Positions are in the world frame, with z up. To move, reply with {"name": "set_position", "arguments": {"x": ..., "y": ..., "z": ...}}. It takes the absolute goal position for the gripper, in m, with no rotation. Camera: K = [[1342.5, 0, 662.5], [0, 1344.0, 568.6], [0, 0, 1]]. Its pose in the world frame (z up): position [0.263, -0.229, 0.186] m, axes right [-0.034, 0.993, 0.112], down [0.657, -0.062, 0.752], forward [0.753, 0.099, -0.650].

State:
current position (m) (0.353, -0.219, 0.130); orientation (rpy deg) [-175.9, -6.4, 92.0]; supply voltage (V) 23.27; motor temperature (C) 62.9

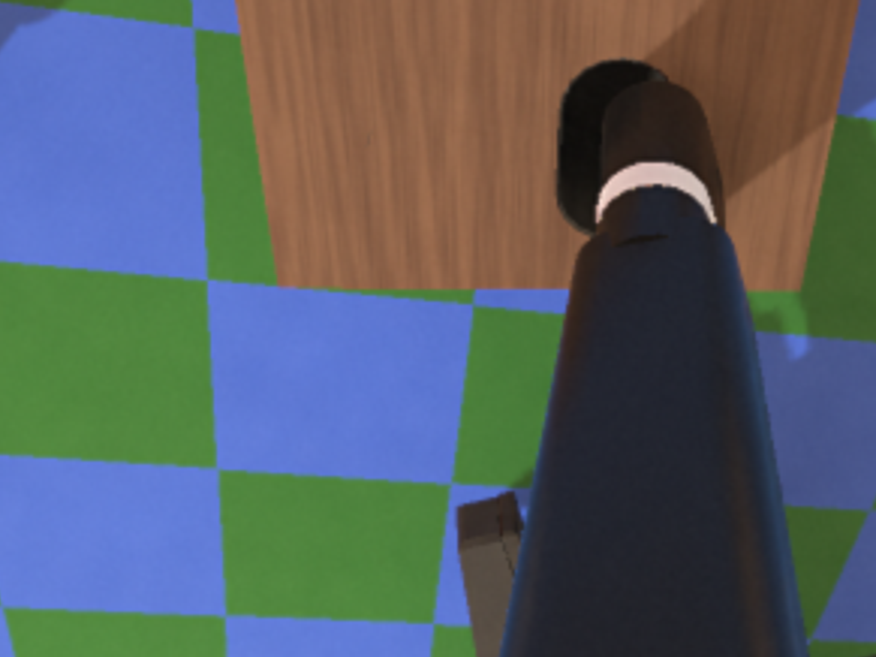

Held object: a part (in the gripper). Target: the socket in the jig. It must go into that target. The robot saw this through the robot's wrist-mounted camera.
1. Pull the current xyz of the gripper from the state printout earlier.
(0.353, -0.219, 0.130)

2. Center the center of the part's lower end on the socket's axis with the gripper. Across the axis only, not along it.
{"name": "set_position", "arguments": {"x": 0.353, "y": -0.224, "z": 0.130}}

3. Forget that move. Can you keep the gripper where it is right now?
{"name": "set_position", "arguments": {"x": 0.353, "y": -0.219, "z": 0.130}}
